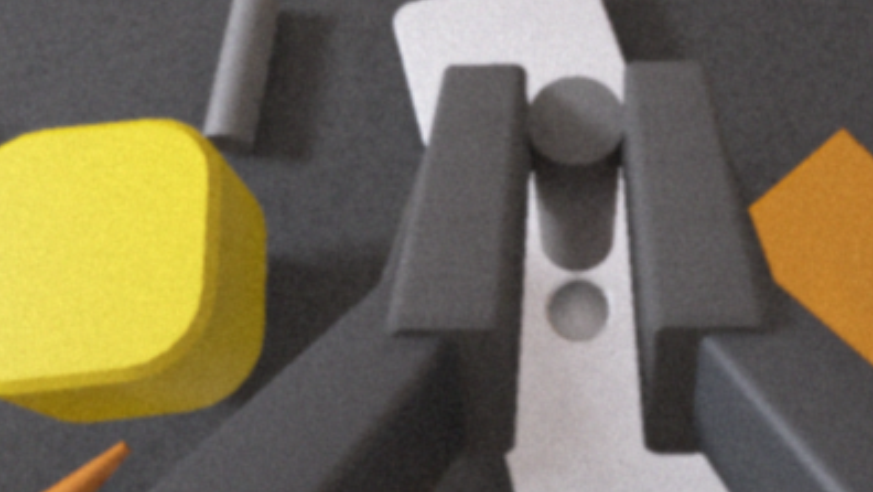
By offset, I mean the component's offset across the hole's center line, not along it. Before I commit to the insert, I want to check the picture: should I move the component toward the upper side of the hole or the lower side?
Move it toward the upper side in the picture.
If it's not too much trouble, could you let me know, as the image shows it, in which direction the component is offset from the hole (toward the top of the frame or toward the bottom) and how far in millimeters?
Toward the bottom of the frame, 5.6 mm
